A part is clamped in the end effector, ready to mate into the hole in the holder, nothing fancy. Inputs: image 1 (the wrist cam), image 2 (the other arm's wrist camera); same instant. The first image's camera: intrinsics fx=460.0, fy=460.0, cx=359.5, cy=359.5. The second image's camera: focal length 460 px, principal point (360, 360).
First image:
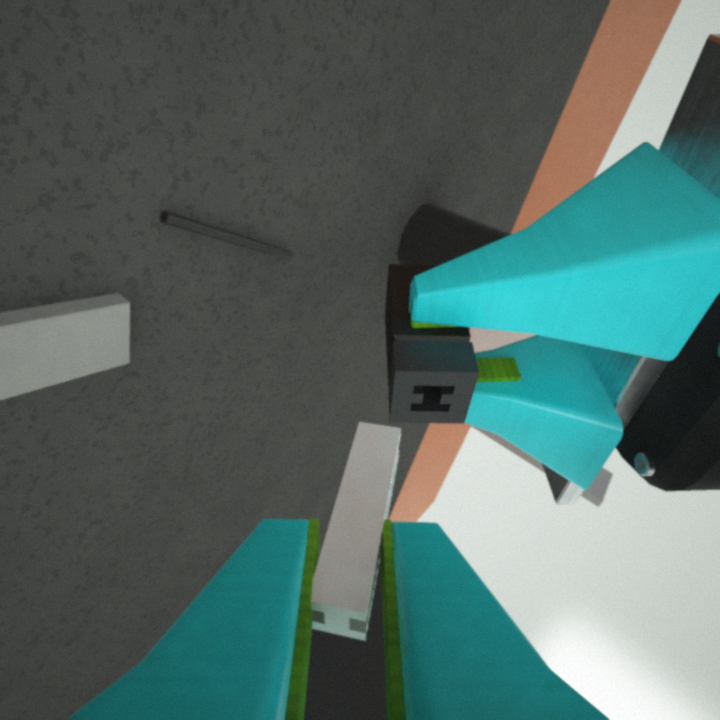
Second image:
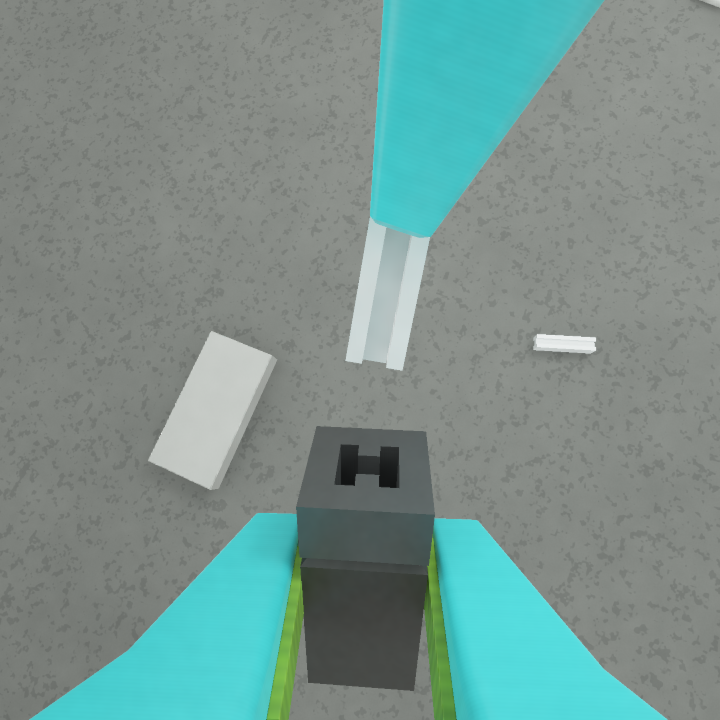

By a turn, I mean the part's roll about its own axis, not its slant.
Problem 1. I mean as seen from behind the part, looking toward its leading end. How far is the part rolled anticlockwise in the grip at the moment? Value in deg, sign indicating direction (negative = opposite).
+1
